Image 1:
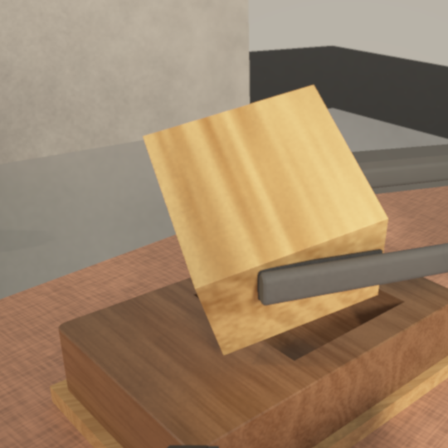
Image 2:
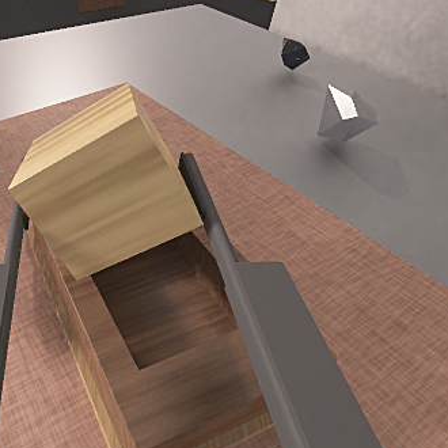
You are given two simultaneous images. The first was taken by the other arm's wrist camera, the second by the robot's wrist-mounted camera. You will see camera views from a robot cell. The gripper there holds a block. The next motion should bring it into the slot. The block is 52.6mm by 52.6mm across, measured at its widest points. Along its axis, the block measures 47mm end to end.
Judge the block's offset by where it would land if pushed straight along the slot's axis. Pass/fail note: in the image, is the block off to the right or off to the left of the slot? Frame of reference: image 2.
Off to the left

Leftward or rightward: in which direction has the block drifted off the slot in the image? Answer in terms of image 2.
Leftward

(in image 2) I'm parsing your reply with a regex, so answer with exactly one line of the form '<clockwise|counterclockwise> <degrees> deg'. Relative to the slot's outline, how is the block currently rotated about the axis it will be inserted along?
clockwise 21 deg

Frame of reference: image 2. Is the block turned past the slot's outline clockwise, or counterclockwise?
clockwise

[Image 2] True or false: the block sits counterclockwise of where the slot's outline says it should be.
False.

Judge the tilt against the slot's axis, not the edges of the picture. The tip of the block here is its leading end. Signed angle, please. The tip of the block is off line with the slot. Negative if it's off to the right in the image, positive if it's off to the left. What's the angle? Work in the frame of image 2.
-34°

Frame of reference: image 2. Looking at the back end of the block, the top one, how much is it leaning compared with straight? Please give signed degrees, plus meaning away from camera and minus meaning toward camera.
+8°

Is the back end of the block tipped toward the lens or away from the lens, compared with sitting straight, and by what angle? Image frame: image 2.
Away from the lens, 8°

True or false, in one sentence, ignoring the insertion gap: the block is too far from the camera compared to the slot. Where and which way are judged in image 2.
True, it is too far from the camera.

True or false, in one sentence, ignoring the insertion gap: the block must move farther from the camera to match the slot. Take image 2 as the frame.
False, it must not move farther from the camera.

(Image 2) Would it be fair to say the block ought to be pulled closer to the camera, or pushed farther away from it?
pulled
